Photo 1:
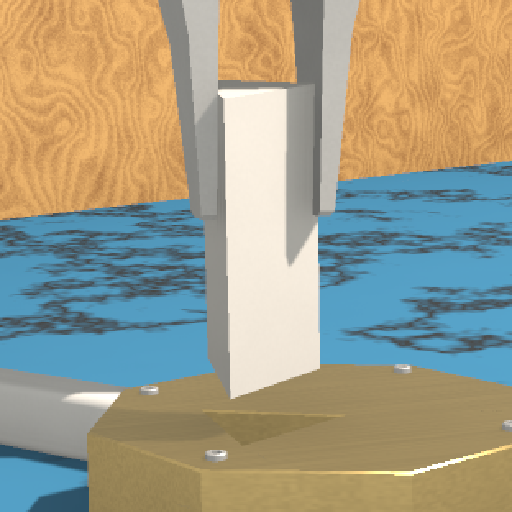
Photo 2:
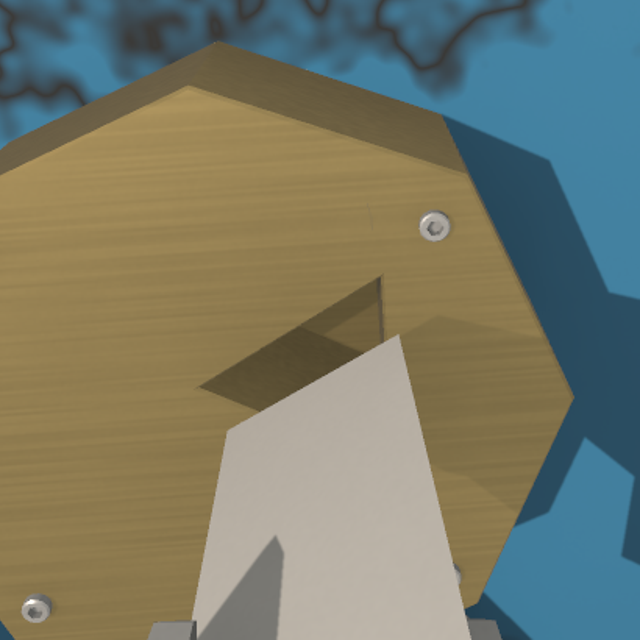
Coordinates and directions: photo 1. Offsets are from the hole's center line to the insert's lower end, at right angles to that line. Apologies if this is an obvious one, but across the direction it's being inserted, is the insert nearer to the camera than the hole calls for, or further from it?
nearer

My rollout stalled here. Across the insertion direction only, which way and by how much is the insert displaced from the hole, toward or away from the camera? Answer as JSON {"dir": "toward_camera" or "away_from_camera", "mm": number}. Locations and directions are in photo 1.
{"dir": "toward_camera", "mm": 1.2}

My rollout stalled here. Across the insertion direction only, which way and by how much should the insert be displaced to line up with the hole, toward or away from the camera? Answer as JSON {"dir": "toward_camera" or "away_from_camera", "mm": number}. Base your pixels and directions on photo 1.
{"dir": "away_from_camera", "mm": 1.2}

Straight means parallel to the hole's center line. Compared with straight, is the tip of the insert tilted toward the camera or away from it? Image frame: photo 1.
The tip is tilted 8.1° away from the camera.

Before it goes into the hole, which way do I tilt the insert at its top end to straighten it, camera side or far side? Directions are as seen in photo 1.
Far side

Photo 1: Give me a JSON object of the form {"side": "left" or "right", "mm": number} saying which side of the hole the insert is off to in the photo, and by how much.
{"side": "left", "mm": 2.0}

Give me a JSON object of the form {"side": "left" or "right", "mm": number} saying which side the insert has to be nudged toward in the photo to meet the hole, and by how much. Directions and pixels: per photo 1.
{"side": "right", "mm": 2.0}

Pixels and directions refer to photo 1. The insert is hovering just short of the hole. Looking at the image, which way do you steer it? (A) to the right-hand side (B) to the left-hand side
A

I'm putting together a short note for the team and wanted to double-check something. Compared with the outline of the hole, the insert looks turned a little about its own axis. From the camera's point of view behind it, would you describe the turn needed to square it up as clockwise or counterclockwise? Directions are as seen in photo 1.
Counterclockwise

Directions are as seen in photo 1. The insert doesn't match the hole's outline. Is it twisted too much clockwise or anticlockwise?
clockwise
